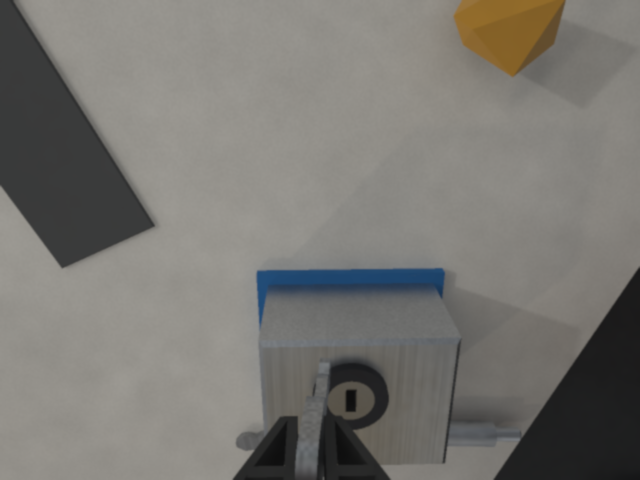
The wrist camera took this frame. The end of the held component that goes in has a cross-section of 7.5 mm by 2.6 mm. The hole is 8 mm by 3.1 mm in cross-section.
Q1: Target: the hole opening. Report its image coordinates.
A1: (350, 400)

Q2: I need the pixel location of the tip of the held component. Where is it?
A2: (325, 364)

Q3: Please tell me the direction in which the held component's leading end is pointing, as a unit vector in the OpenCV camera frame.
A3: [0.08, -0.26, 0.96]

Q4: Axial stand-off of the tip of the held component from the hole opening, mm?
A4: 3.3 mm

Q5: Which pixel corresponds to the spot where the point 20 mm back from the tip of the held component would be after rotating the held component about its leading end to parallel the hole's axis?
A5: (328, 419)

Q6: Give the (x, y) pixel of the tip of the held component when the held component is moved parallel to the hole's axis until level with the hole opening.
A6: (325, 356)

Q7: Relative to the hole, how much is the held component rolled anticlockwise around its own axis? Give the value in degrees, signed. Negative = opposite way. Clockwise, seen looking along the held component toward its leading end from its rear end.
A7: -1

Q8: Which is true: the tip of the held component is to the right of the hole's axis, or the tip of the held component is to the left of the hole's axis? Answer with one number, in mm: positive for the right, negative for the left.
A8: -6.0

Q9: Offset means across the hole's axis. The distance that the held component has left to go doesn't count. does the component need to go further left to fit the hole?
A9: no

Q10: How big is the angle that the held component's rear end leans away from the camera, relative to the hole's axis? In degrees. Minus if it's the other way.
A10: -8

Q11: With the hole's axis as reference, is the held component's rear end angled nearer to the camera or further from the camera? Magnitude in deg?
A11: nearer, 8°

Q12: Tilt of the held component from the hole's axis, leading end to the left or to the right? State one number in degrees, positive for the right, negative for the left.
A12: 5

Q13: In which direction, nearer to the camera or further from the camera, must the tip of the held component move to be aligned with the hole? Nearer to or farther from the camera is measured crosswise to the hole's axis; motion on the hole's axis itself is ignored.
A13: further

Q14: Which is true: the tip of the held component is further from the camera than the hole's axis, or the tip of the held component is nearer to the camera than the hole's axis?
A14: nearer
